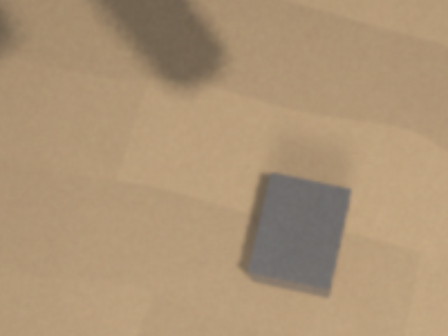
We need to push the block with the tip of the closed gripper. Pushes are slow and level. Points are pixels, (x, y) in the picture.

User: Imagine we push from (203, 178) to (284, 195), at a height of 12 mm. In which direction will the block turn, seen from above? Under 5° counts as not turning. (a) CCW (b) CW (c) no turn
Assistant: b
